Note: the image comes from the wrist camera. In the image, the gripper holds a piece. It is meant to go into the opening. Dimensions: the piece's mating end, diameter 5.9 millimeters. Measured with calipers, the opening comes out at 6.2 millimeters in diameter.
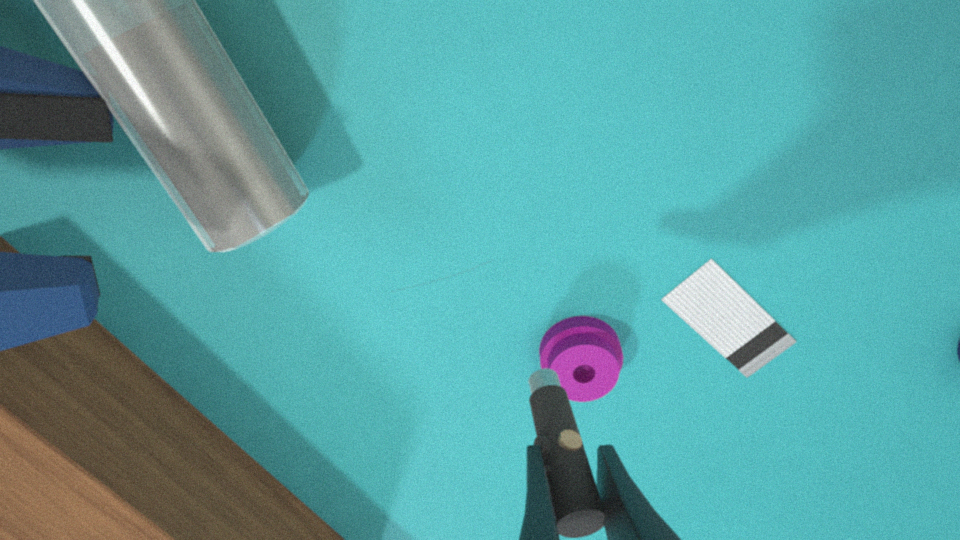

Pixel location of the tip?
(542, 378)
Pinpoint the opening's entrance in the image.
(584, 374)
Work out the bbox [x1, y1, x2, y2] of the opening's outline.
[572, 364, 595, 383]
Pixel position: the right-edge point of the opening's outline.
(595, 372)
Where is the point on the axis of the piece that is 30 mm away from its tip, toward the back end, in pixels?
(579, 516)
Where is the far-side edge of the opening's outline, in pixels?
(585, 383)
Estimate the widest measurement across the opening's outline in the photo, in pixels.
23 px
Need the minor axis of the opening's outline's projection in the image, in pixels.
18 px
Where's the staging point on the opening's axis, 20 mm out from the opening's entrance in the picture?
(593, 422)
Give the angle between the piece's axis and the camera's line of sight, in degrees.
51 degrees
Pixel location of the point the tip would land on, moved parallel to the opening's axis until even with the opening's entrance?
(531, 267)
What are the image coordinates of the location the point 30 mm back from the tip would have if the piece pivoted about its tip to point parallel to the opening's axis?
(555, 492)
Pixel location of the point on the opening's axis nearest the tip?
(608, 501)
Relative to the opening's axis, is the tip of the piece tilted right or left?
left
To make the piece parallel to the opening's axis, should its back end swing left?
yes
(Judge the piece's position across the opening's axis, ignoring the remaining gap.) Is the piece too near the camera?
Yes
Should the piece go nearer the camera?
No
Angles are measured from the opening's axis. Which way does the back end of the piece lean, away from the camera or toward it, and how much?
Away from the camera, 14 degrees.
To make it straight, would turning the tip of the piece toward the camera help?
No
